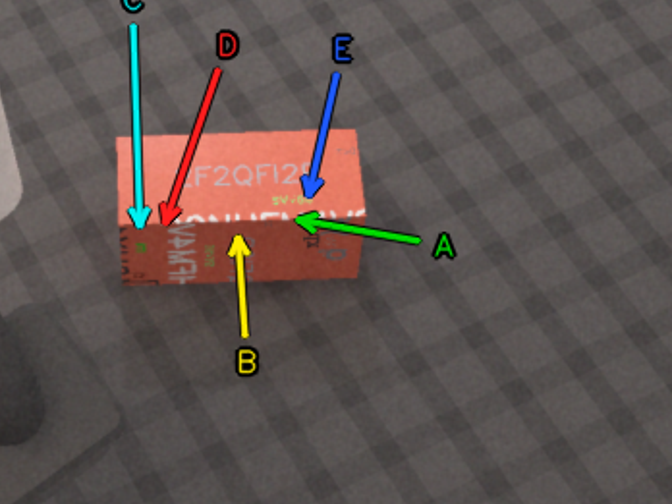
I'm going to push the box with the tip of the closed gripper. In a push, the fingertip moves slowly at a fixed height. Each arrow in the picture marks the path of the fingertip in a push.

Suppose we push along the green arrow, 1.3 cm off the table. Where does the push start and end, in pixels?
From [417, 240] to [299, 220]

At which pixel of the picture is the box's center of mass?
[237, 207]

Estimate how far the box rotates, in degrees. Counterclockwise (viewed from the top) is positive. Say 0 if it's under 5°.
0
